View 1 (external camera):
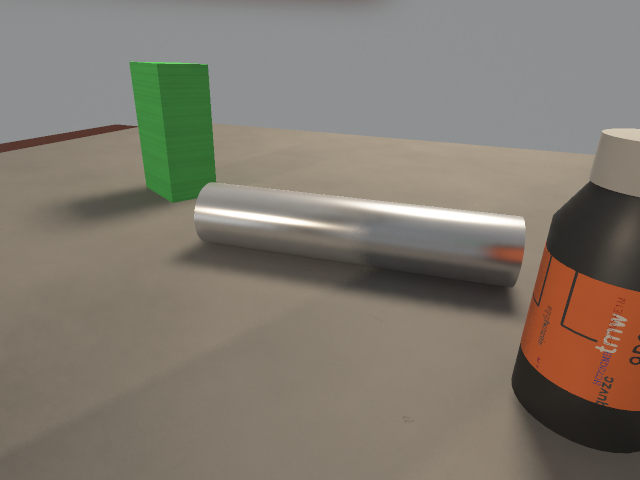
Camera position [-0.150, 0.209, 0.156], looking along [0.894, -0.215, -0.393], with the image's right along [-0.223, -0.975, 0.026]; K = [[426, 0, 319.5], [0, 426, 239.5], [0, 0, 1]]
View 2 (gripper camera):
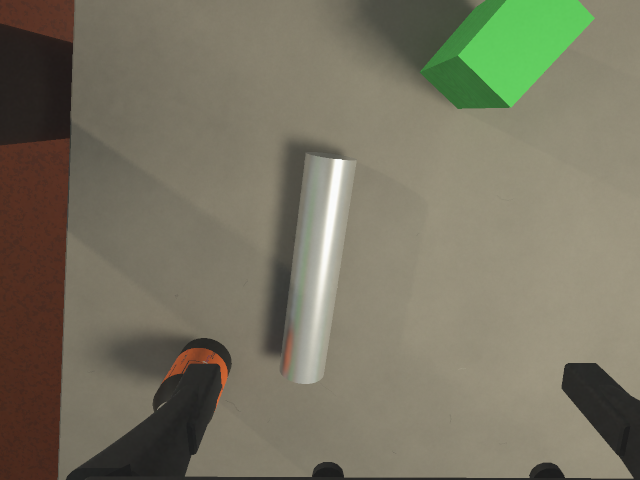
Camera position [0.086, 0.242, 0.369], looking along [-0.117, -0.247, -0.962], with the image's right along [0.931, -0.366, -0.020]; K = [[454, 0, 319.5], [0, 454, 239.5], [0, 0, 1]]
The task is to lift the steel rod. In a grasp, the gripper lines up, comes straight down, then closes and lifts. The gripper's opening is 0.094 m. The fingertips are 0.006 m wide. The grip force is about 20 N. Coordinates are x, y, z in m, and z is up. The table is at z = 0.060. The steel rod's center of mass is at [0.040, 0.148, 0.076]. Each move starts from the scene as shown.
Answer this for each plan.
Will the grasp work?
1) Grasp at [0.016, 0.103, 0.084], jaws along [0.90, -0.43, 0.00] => No
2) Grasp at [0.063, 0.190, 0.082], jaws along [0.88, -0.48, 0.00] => No
